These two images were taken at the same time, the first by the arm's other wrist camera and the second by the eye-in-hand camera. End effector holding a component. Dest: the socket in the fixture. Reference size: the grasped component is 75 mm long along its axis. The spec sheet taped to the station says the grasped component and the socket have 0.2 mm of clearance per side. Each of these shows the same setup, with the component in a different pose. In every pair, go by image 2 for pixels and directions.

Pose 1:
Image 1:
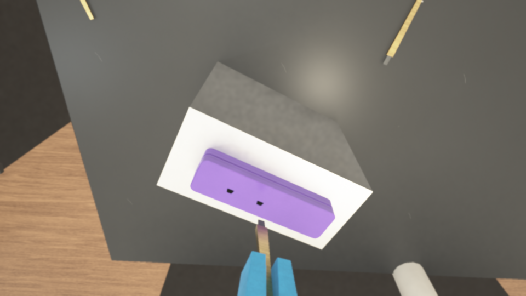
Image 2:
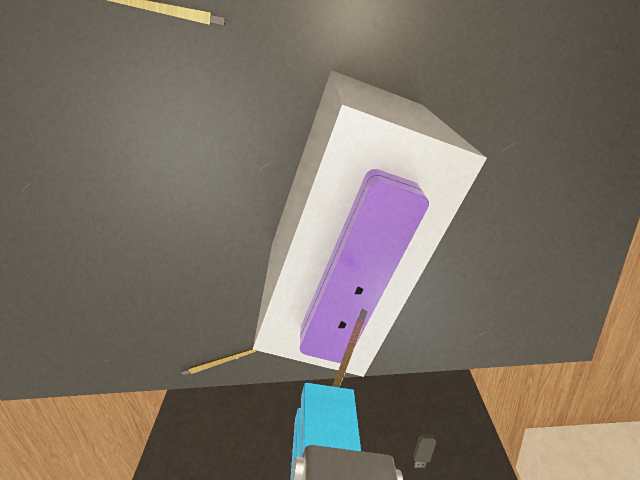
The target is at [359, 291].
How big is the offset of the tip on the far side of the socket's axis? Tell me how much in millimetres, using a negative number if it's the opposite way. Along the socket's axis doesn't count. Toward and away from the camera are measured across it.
-1

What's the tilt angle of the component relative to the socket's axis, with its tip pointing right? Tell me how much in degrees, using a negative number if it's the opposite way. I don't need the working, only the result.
19

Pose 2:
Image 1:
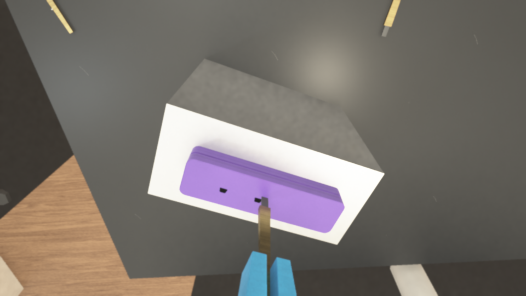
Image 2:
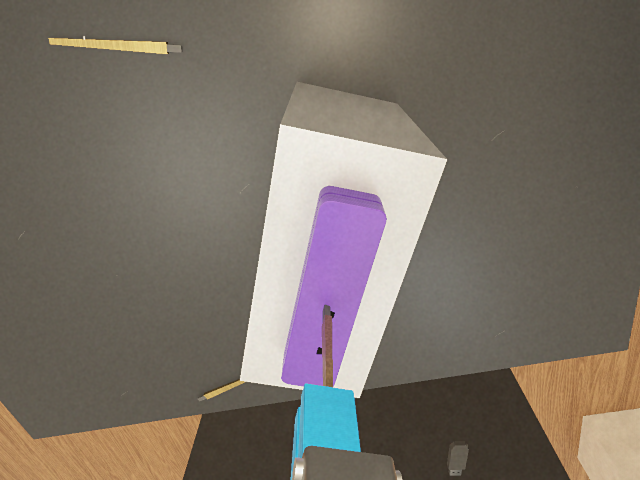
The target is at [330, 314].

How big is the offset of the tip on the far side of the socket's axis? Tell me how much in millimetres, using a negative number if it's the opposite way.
-4

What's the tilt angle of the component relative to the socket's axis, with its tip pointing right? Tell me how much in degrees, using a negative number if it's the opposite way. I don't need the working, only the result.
0

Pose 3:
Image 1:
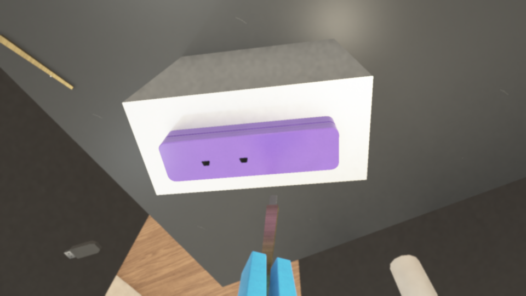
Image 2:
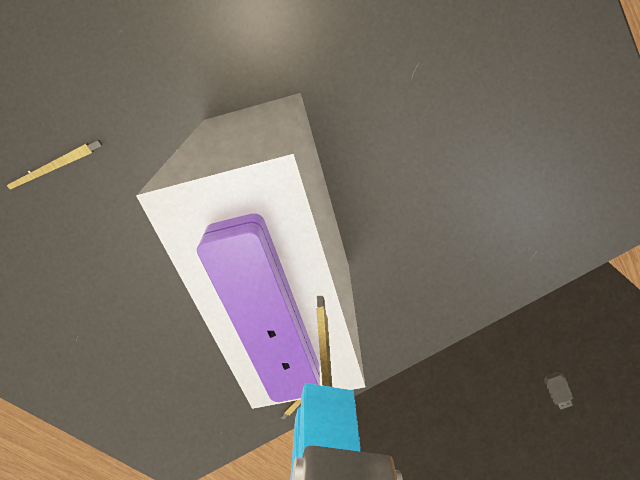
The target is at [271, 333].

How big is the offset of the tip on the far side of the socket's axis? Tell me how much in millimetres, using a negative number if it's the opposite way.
-21

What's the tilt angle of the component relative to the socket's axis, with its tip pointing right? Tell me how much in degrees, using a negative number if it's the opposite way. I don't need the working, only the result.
-2

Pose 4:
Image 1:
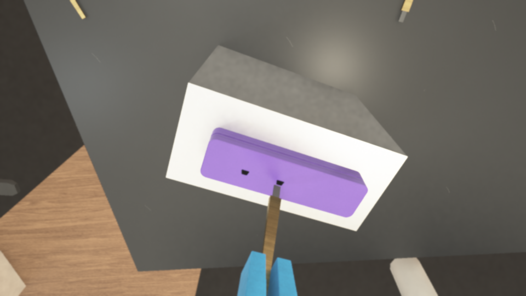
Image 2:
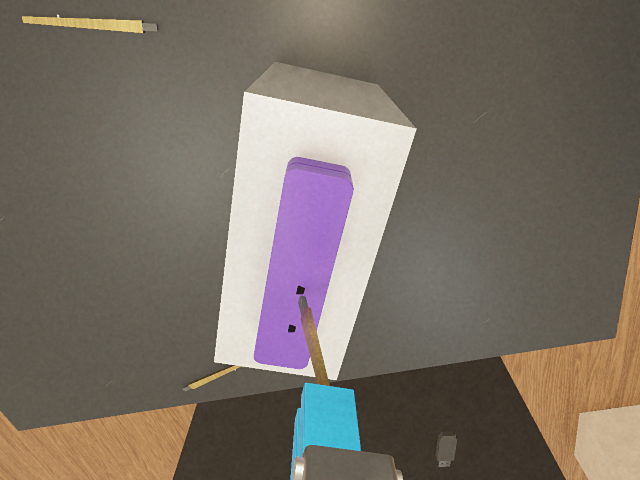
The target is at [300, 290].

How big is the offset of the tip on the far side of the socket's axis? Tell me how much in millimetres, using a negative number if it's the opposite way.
2

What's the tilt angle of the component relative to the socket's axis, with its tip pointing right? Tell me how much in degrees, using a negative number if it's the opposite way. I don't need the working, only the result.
-12

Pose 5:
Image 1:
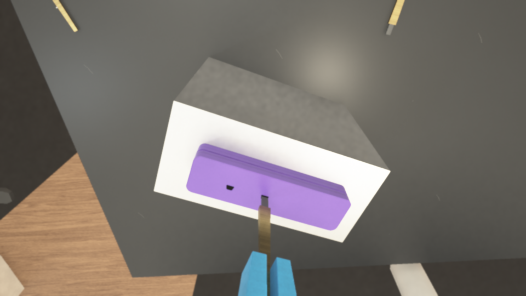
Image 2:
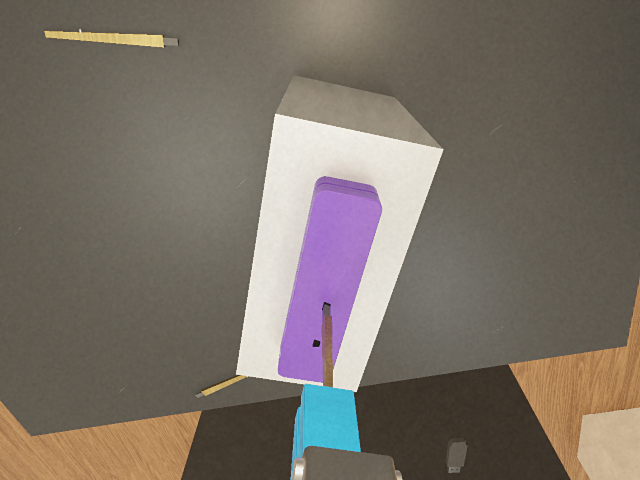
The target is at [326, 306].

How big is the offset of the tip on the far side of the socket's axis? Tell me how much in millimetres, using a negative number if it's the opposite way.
0

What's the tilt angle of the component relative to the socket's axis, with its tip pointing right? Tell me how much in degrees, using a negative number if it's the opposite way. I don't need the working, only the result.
0
